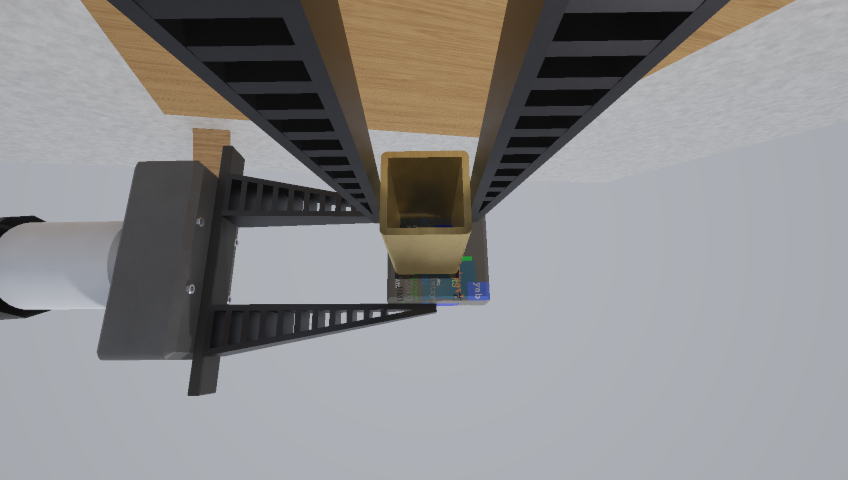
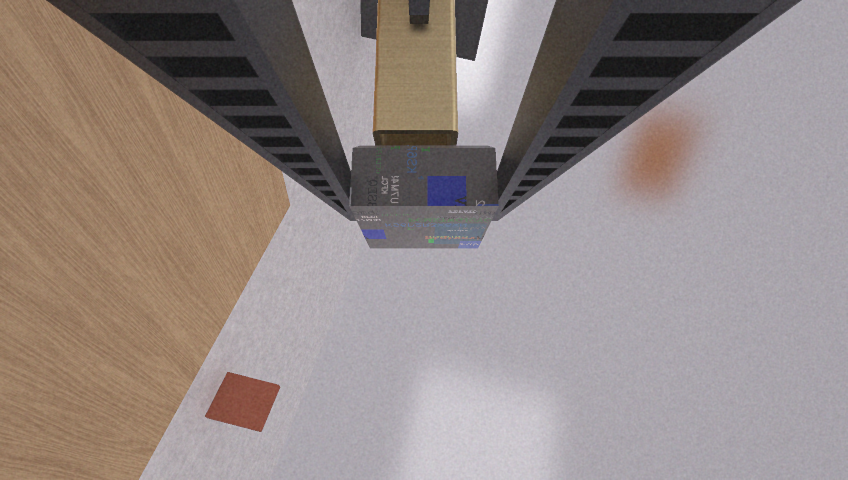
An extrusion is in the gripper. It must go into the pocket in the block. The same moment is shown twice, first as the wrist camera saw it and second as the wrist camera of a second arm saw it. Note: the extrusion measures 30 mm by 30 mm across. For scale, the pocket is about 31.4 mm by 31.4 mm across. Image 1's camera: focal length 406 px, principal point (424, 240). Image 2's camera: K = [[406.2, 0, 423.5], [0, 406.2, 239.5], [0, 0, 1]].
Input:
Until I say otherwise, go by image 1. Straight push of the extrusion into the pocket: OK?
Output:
Yes. It's lined up and straight, so slide it straight in.
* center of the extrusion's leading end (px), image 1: (426, 243)
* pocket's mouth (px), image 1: (426, 247)
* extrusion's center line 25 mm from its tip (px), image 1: (425, 227)
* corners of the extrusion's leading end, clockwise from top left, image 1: (395, 214), (456, 213), (458, 273), (394, 274)
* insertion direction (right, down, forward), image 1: [0.01, 0.28, 0.96]
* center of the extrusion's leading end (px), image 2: (416, 151)
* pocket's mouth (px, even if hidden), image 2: (416, 169)
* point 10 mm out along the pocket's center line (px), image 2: (416, 145)
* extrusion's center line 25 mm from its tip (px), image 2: (416, 94)
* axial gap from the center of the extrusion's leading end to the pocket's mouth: 7 mm
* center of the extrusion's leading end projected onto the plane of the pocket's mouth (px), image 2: (416, 169)
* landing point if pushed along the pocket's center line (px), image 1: (426, 247)
